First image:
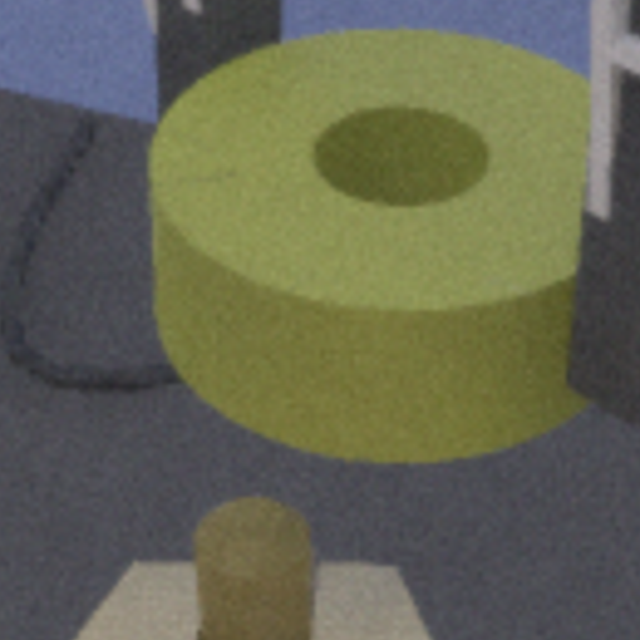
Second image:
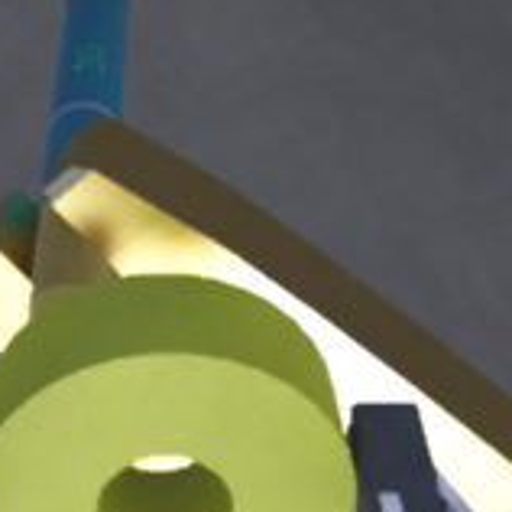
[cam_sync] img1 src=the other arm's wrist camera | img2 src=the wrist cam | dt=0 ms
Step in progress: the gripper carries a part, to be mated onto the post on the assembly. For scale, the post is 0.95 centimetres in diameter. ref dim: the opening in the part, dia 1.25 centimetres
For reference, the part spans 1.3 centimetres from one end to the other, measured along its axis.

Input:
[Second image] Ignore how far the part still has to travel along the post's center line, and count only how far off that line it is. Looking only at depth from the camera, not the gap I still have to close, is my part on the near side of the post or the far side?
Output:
It's on the near side.
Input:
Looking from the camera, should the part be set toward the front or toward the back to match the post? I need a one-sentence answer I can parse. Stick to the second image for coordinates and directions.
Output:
It should be set toward the back.
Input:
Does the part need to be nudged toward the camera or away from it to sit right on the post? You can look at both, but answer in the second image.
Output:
Away from it
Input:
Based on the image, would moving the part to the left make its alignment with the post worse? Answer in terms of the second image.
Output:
No
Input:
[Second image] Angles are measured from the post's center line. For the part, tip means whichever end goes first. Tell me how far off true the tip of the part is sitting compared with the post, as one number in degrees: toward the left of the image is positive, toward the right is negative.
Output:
2°
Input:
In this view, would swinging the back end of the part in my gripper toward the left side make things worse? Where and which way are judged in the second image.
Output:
No
